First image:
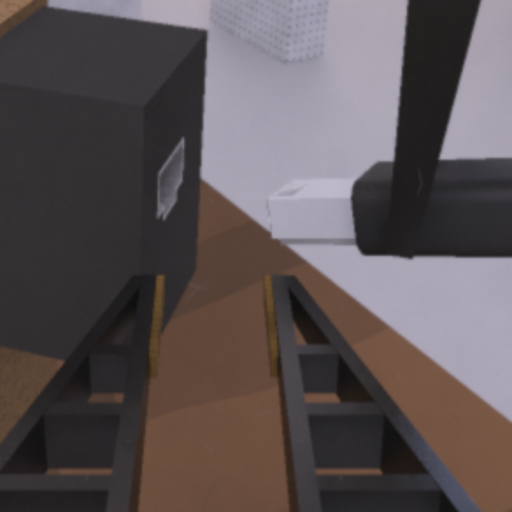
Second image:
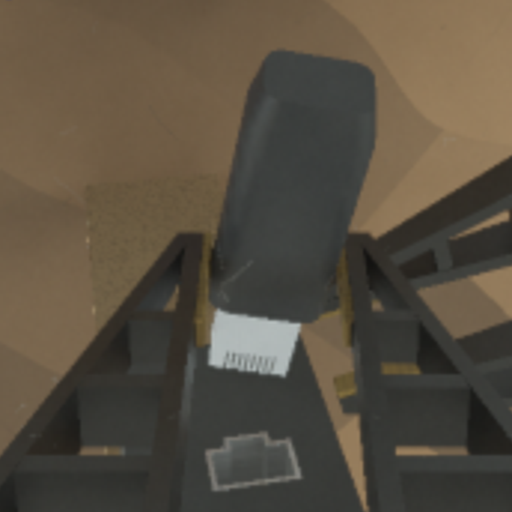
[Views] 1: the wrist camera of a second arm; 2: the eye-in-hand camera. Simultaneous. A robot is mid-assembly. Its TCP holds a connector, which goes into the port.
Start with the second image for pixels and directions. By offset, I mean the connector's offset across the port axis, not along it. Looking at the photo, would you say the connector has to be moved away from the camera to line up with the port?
No
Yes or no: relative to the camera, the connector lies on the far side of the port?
Yes
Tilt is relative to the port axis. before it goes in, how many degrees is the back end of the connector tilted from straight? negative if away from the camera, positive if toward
+15°
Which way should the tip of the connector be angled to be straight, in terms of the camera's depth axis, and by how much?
Toward the camera, 15°
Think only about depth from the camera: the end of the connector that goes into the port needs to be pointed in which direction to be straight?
Toward the camera
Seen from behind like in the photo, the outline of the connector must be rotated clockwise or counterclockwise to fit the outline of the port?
counterclockwise
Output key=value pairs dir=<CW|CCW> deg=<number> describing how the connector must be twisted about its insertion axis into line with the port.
dir=CCW deg=11
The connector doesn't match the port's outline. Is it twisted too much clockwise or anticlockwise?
clockwise
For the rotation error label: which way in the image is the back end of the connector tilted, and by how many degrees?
Right, 10°
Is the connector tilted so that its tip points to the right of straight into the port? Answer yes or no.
no
